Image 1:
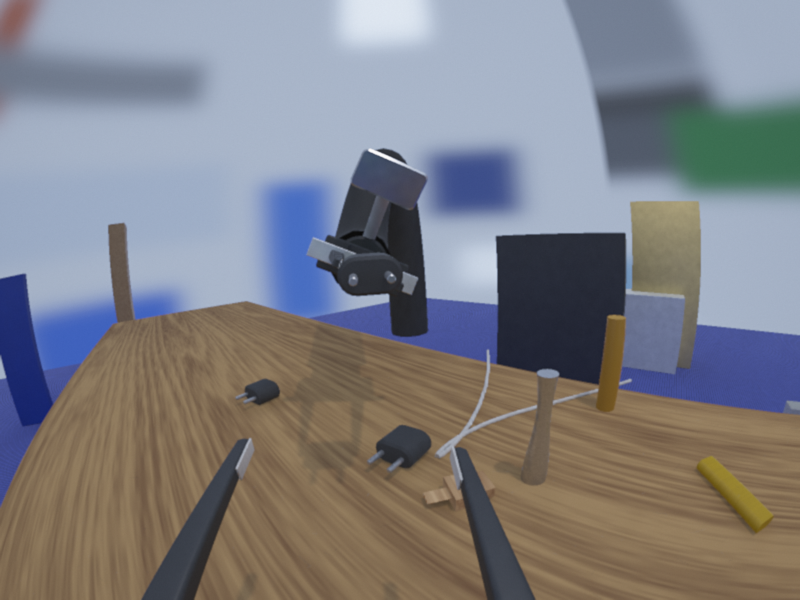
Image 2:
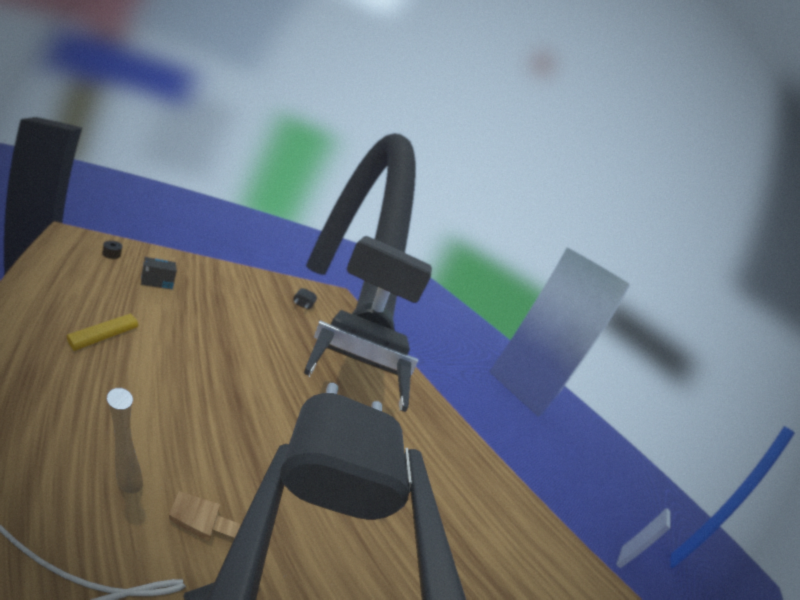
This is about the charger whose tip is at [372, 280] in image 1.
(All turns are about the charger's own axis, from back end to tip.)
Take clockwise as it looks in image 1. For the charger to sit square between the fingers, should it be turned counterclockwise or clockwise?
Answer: clockwise
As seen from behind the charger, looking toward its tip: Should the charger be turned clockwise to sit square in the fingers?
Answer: no
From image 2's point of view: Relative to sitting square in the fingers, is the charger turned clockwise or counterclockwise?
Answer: clockwise
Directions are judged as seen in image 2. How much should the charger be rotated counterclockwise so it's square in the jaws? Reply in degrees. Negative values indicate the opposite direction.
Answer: 25.0
